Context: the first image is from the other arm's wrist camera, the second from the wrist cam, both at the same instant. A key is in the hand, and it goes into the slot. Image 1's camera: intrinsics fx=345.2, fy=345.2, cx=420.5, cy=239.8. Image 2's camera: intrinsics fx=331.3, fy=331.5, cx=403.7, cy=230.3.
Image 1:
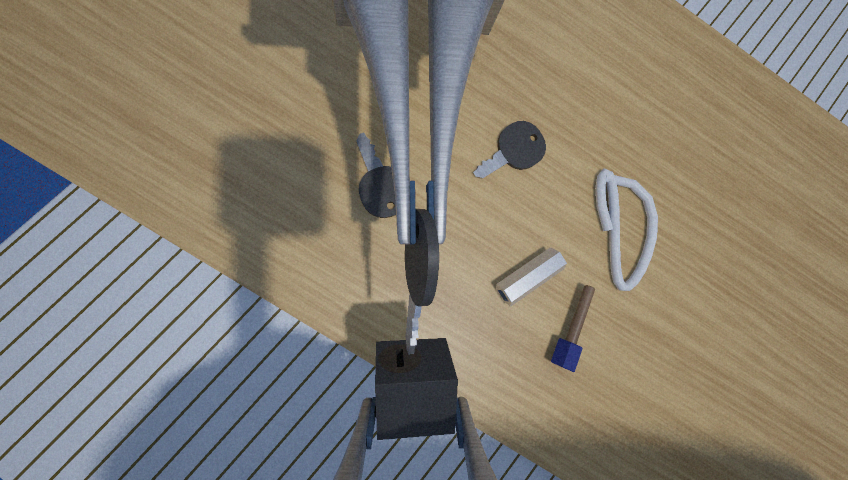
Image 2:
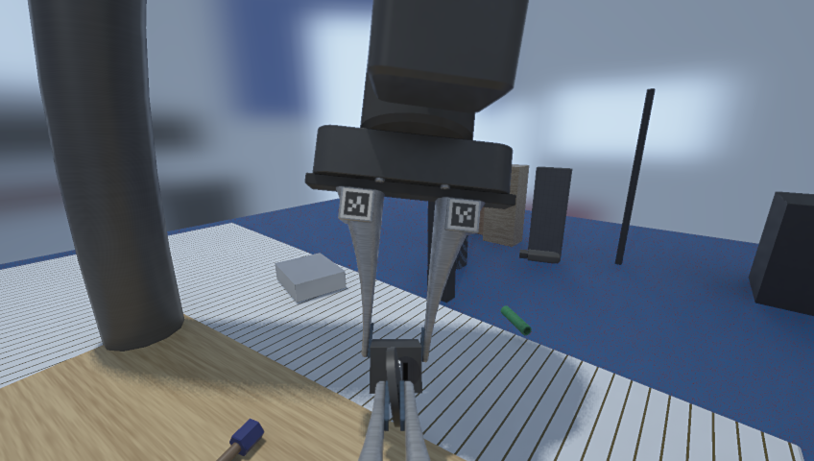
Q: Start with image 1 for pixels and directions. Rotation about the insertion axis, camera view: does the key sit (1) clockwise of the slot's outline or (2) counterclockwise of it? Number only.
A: 2
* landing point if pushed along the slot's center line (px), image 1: (410, 365)
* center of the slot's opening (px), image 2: (405, 371)
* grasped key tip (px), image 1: (410, 351)
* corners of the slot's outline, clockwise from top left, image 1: (395, 349), (402, 349), (404, 366), (396, 367)

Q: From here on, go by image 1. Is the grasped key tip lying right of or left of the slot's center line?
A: right

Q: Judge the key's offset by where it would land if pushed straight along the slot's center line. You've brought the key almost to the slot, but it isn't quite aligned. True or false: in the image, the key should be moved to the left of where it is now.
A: True
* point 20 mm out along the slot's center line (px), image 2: (407, 384)
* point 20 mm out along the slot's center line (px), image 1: (399, 304)
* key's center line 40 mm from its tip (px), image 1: (422, 232)
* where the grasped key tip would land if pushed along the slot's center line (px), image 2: (399, 363)
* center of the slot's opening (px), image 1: (399, 357)

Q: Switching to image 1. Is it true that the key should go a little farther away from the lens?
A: Yes

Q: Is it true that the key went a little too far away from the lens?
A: No
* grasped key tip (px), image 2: (399, 366)
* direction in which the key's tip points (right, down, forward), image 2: [0.03, 0.19, 0.98]
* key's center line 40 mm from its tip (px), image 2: (394, 390)

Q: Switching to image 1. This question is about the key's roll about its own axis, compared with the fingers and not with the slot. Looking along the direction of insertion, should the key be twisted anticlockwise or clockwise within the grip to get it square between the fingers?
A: clockwise

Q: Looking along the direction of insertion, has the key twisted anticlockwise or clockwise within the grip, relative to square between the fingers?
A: anticlockwise

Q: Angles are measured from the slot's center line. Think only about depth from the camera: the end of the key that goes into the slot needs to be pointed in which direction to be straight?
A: Toward the camera

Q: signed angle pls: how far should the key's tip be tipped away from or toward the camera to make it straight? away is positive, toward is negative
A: -2°

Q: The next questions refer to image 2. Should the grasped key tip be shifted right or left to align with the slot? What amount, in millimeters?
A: right, 3.1 mm

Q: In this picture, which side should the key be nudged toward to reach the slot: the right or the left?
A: It should be nudged toward the right.

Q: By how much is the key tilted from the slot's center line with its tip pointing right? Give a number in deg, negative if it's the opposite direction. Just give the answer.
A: 4

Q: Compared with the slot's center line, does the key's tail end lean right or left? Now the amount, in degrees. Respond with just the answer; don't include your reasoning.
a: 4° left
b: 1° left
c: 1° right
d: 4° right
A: a
